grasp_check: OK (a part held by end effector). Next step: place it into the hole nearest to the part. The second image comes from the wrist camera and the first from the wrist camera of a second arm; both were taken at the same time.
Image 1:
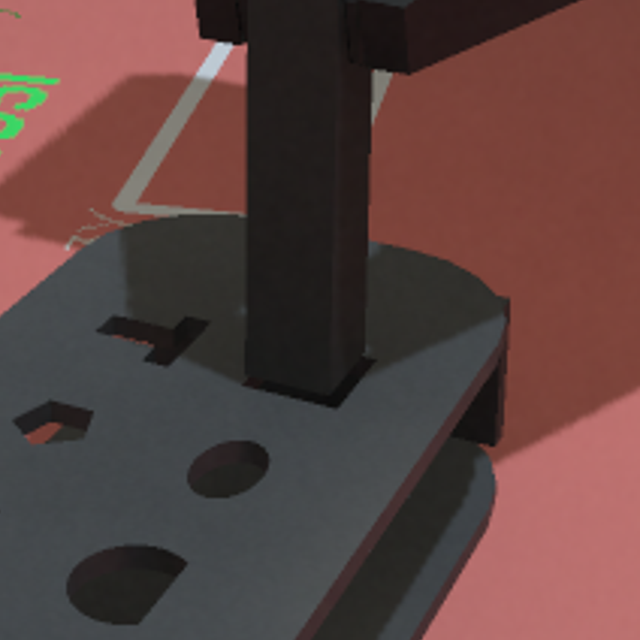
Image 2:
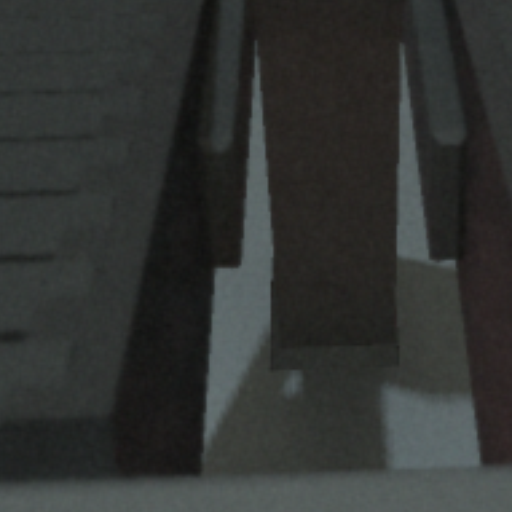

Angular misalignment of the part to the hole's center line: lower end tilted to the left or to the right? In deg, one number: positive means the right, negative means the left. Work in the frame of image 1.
0
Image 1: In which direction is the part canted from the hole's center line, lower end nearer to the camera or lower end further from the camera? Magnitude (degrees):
0°
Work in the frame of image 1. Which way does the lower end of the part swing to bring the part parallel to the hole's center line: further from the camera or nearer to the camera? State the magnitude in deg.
0°
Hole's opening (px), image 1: (309, 372)
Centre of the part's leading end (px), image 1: (305, 363)
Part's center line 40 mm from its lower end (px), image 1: (311, 31)
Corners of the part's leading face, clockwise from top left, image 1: (282, 333), (364, 352), (329, 395), (245, 375)
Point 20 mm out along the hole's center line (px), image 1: (312, 213)
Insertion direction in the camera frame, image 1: [-0.02, 0.94, 0.35]
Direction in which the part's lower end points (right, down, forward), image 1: [-0.02, 0.94, 0.35]
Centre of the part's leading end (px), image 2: (336, 295)
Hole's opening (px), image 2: (333, 309)
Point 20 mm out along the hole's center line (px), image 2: (329, 175)
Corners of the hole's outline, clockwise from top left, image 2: (271, 257), (392, 253), (400, 366), (269, 370)
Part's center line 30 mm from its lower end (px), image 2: (330, 78)
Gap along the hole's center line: 1 mm
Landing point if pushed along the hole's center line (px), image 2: (336, 303)
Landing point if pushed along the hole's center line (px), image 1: (305, 374)
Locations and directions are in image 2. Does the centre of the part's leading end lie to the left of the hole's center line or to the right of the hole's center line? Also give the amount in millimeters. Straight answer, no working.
0 mm
